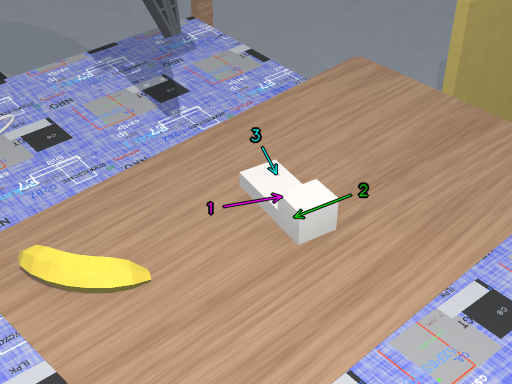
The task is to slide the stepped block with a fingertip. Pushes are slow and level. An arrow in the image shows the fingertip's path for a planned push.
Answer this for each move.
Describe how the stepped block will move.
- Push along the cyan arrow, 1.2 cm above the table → It slides along with almost no turn.
